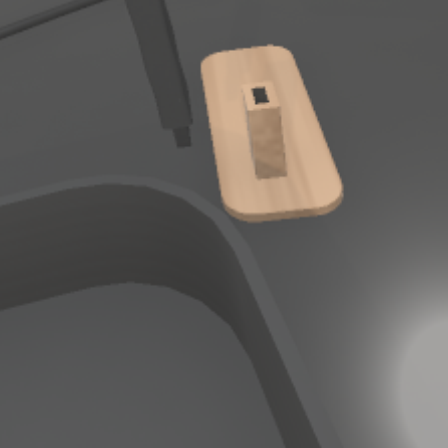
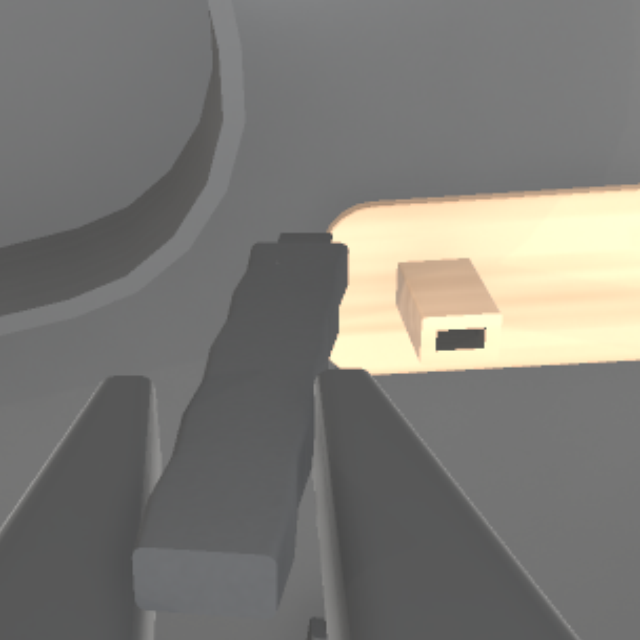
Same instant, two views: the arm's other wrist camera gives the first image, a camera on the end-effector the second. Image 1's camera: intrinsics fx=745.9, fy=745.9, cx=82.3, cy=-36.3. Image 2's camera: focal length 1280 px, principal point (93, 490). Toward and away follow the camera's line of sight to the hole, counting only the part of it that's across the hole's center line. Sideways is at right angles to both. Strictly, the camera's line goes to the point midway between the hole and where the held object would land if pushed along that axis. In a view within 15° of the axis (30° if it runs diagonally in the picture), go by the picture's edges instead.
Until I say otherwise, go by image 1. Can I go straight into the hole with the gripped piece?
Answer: Not yet. Swing the gripped piece's rear end 3 degrees to the right and 12 degrees away from the viewer, pivoting on its tip. Move the gripped piece 17 mm to the right and 21 mm away from the viewer. Then push it straight in.
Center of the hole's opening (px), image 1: (260, 95)
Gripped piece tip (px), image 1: (183, 135)
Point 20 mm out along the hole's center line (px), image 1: (250, 16)
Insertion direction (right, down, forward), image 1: [0.19, 0.90, 0.39]
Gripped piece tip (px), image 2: (306, 243)
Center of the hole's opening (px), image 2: (460, 339)
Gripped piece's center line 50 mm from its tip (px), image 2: (251, 426)
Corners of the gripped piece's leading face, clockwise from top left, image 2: (280, 232), (332, 232), (331, 254), (280, 254)
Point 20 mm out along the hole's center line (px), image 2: (496, 413)
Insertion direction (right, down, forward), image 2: [0.03, -0.53, 0.85]
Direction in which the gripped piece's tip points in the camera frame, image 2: [0.23, -0.48, 0.85]
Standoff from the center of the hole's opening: 7 mm
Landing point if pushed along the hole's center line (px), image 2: (300, 222)
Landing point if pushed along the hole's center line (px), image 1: (188, 165)

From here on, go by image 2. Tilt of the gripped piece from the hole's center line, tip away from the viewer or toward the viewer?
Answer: Away

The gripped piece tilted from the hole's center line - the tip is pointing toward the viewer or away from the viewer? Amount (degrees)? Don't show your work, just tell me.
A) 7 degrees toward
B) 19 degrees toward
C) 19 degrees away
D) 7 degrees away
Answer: D
